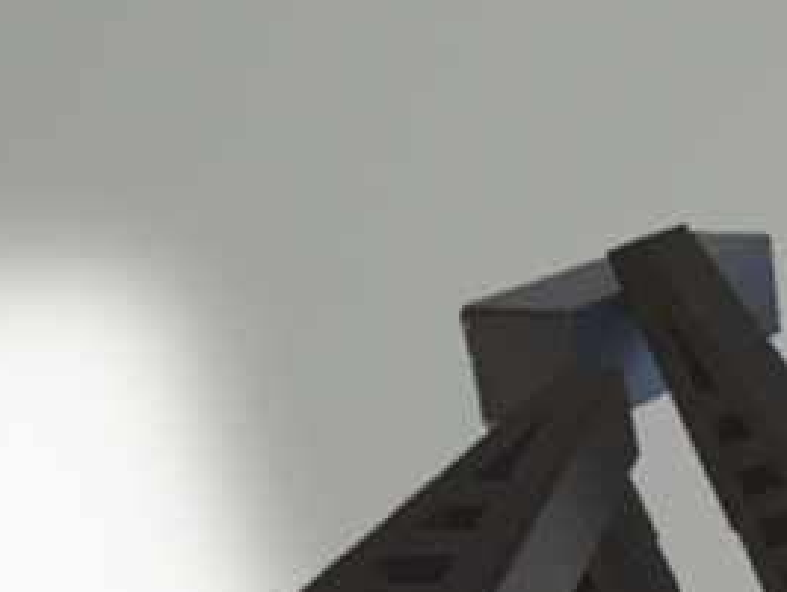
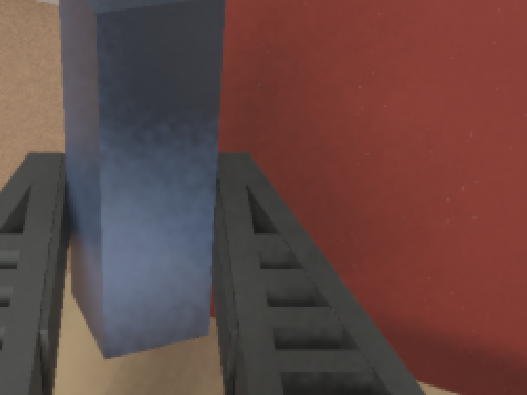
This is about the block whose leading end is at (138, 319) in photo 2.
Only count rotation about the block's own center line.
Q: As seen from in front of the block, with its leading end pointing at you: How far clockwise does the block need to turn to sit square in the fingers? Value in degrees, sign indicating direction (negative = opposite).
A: -20
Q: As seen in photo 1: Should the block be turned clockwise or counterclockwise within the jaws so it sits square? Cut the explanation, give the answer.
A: Counterclockwise
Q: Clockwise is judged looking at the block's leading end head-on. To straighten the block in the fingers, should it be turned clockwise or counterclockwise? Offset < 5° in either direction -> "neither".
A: Counterclockwise
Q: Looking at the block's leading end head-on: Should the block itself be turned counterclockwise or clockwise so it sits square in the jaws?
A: Counterclockwise
